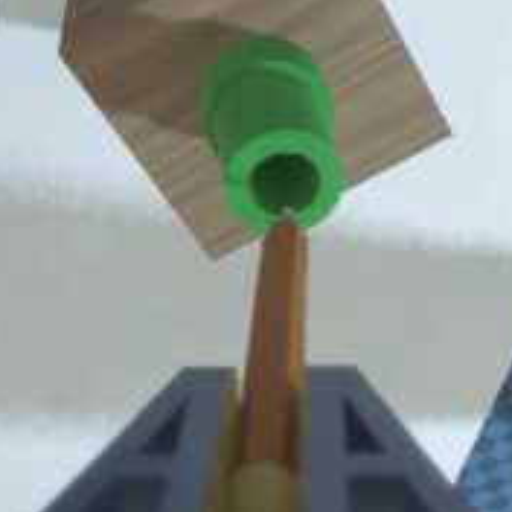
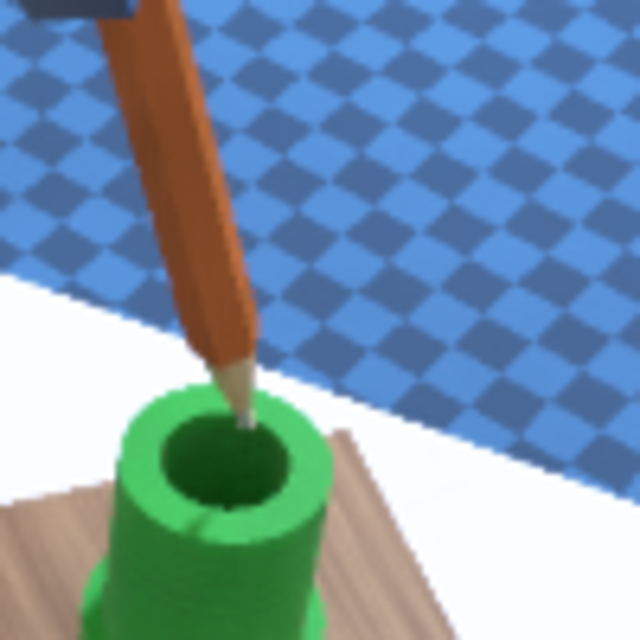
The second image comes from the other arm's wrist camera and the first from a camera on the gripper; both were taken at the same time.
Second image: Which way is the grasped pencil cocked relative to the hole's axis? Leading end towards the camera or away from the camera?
away
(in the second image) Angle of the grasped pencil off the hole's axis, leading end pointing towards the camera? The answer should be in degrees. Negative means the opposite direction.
-8
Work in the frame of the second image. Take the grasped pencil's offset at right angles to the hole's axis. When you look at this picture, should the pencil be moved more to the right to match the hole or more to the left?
left
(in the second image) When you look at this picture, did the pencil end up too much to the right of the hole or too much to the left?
right
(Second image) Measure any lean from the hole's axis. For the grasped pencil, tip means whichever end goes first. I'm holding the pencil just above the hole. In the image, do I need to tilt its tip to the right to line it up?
No
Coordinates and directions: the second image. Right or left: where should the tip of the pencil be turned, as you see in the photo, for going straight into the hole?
left
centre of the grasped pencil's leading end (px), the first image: [288, 209]
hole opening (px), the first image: [284, 184]
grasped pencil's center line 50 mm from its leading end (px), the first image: [276, 341]
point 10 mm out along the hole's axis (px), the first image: [291, 215]
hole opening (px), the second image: [225, 460]
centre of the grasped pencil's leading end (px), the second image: [247, 426]
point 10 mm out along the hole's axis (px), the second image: [235, 390]
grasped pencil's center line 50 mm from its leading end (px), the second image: [155, 76]
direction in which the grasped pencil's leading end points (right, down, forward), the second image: [0.26, 0.55, 0.79]
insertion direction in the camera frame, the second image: [0.01, 0.64, 0.77]
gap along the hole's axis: 5 mm
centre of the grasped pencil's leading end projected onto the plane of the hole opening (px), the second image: [242, 464]
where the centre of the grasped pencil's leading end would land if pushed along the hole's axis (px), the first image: [284, 192]
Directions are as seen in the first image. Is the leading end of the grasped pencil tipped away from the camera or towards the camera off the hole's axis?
away
